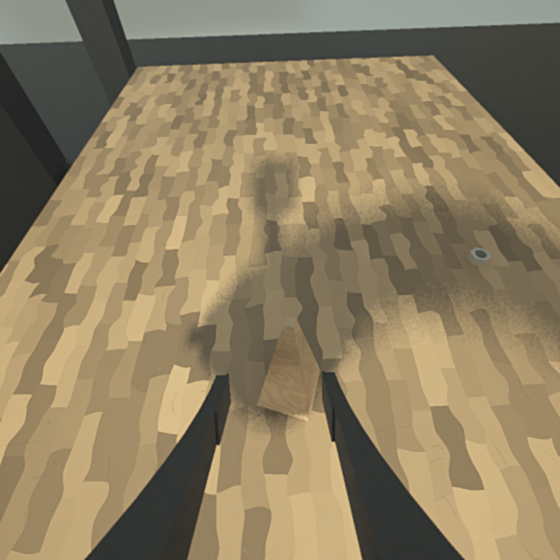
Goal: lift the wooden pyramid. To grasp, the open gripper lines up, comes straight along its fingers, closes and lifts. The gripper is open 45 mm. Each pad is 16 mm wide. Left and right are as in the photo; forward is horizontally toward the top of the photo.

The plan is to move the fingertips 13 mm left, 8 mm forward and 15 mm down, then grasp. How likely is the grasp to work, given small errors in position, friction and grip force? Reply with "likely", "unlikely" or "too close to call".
unlikely

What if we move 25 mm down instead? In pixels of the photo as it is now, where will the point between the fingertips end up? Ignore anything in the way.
(277, 402)

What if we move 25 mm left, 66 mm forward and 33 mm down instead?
(242, 309)
